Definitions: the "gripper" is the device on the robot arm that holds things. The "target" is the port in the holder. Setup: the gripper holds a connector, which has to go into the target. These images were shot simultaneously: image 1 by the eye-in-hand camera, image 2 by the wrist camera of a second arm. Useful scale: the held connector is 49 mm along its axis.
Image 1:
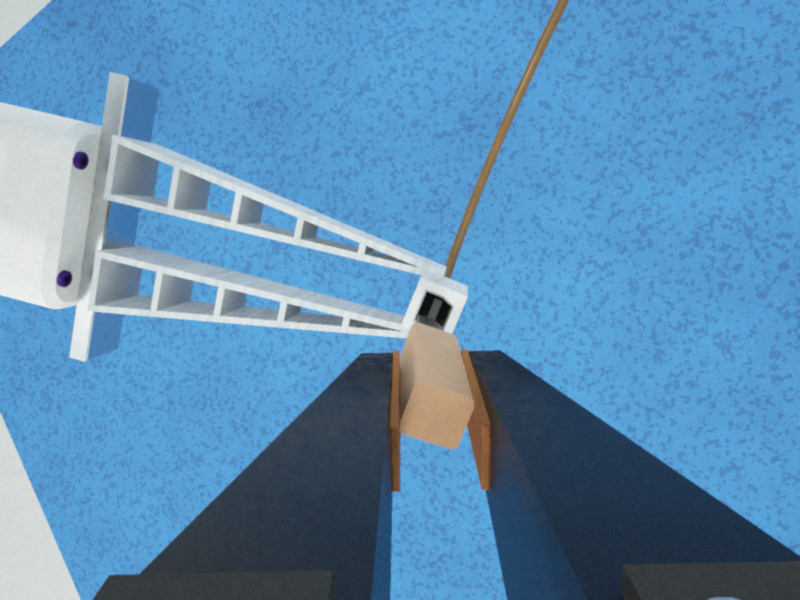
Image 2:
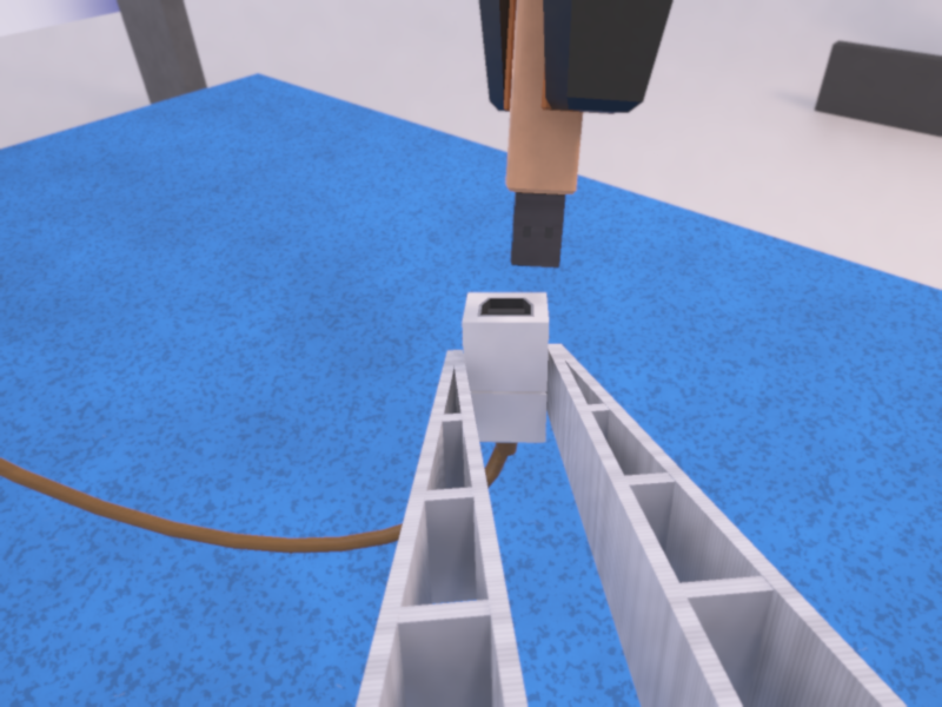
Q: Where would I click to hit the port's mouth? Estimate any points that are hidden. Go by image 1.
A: (434, 311)
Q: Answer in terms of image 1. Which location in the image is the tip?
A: (426, 332)
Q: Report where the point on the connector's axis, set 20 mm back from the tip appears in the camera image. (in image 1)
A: (429, 359)
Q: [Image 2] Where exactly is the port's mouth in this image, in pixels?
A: (506, 306)
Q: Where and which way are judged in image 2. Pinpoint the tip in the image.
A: (533, 263)
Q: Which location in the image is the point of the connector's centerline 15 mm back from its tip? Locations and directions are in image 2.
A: (540, 171)
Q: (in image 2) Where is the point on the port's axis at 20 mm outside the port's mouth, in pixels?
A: (506, 191)
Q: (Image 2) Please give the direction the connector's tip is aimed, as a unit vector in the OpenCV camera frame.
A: [-0.05, 0.95, 0.31]
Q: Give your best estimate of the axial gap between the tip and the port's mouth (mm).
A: 7.9 mm
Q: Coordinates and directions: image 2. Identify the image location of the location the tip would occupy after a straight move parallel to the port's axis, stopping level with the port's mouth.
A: (533, 306)
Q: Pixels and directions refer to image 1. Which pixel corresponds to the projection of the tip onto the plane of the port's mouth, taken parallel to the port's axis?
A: (428, 327)
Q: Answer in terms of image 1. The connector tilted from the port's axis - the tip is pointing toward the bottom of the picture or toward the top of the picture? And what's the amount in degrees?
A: up, 6°
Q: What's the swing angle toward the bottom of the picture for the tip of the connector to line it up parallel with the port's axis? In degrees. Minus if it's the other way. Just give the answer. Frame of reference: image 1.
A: 6
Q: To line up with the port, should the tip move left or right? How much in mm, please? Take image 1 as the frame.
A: right, 1.5 mm
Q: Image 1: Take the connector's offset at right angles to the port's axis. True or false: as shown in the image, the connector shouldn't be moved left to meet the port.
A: True
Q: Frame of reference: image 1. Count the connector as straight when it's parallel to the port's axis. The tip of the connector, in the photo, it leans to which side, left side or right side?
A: left
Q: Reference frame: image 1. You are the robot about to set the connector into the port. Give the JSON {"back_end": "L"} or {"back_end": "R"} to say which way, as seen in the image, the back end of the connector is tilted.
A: {"back_end": "R"}
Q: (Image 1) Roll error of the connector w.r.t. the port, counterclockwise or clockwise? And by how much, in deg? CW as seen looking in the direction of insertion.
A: counterclockwise, 3°
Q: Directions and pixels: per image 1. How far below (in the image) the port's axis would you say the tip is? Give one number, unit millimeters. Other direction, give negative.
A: 4.4
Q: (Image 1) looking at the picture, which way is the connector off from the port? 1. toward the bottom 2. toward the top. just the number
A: 1
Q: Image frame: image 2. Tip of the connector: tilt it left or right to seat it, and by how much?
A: Right by 3°
